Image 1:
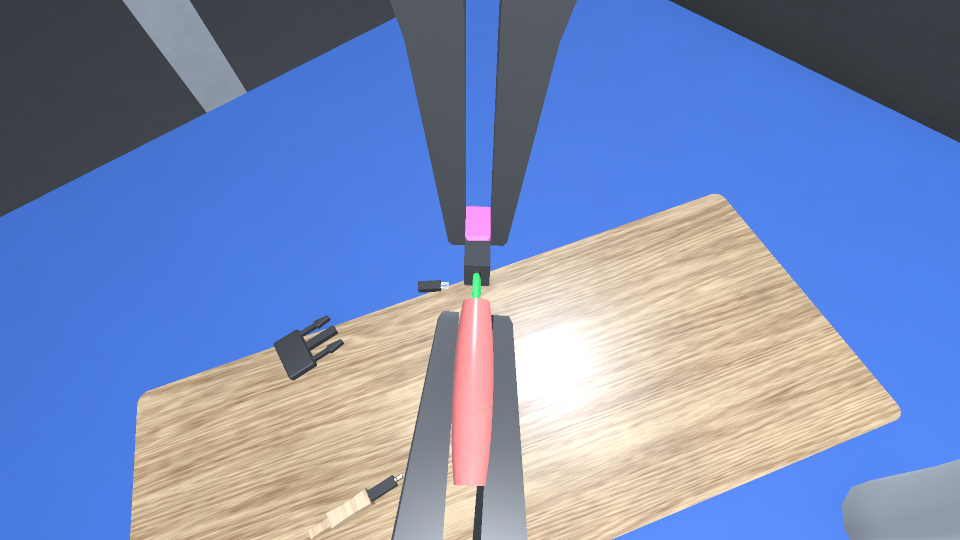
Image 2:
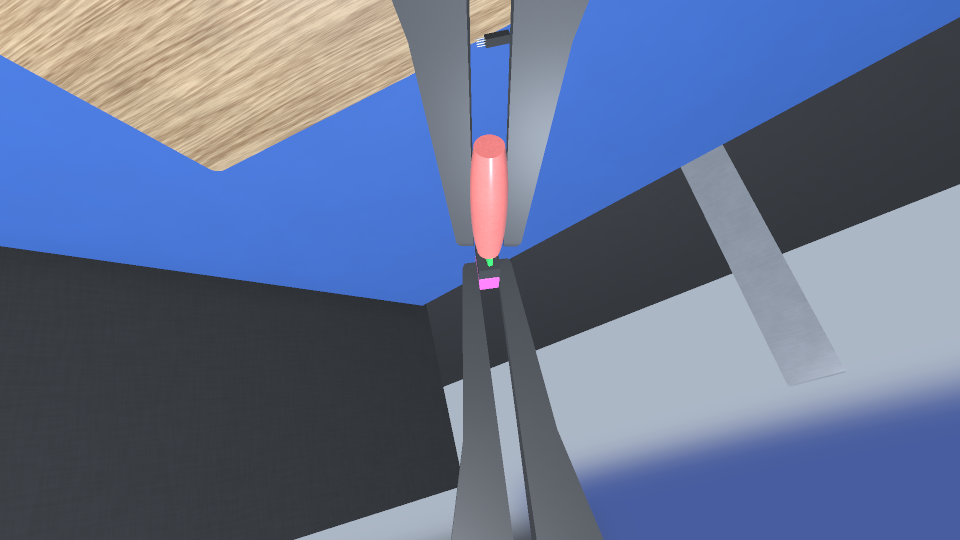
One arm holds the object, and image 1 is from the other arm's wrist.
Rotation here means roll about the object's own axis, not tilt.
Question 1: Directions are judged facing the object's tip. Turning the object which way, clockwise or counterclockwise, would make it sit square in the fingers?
Counterclockwise
